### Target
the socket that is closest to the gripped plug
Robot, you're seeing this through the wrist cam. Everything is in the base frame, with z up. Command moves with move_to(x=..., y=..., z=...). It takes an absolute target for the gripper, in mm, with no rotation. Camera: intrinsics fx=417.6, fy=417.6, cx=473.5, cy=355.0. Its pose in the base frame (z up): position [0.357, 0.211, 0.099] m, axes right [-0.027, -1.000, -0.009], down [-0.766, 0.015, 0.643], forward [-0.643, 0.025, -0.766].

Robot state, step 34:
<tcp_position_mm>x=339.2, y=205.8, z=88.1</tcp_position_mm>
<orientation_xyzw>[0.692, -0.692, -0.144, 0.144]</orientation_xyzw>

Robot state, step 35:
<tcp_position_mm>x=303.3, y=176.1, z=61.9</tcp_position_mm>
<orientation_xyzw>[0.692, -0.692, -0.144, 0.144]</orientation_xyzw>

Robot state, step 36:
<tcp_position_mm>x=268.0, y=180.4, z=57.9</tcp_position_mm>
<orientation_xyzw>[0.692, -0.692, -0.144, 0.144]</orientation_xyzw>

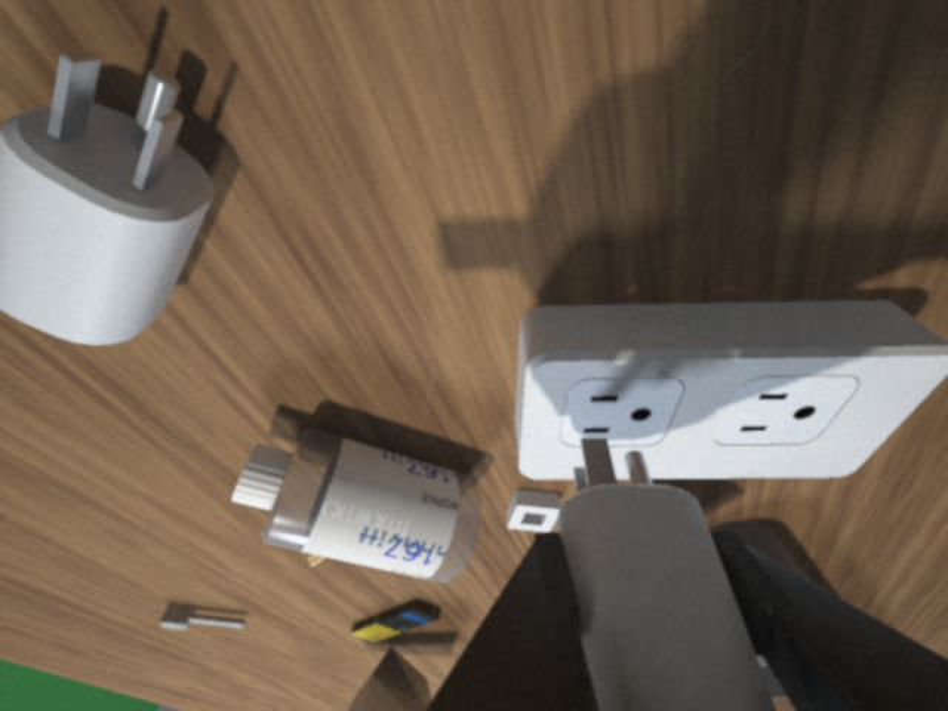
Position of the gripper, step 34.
x=339.2, y=205.8, z=88.1
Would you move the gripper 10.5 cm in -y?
move_to(x=268.0, y=75.4, z=57.9)
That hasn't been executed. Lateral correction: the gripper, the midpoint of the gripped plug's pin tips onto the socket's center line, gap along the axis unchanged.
move_to(x=268.9, y=175.0, z=57.9)
